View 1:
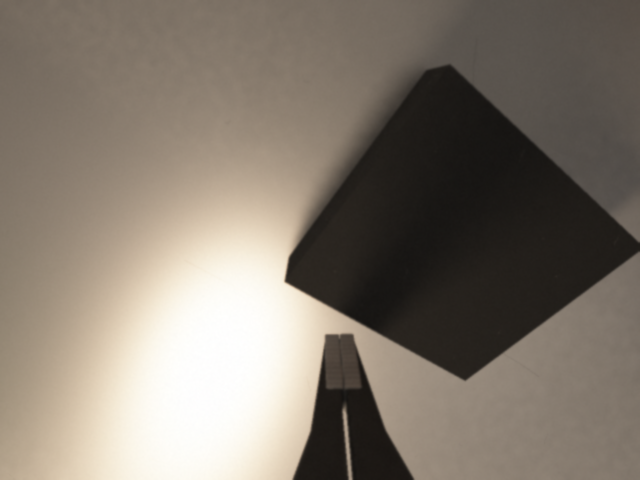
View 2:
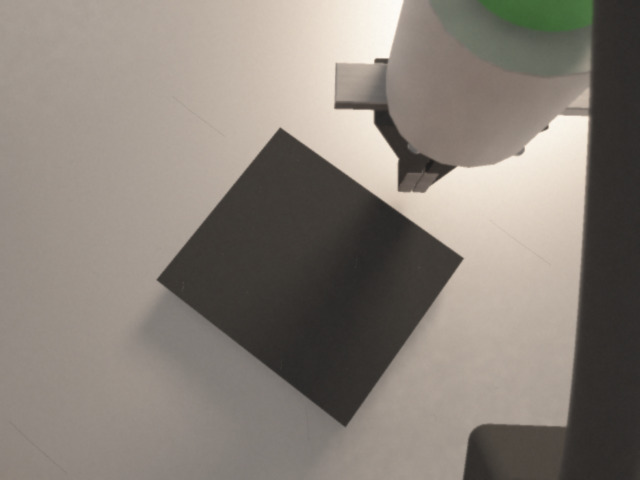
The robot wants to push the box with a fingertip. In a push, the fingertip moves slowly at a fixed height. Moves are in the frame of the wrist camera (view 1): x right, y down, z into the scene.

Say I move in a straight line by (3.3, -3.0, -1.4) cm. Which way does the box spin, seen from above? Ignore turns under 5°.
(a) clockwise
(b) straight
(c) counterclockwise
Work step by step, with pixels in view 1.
The push goes from (338, 344) to (409, 295).
In view 1, it goes mostly right.
The center of mass is at (449, 252). Projected to the push's height, it's at (455, 260).
The push's line passes through the center of mass.
Pushing right, through the center of mass, slides it with almost no turn.
Answer: b
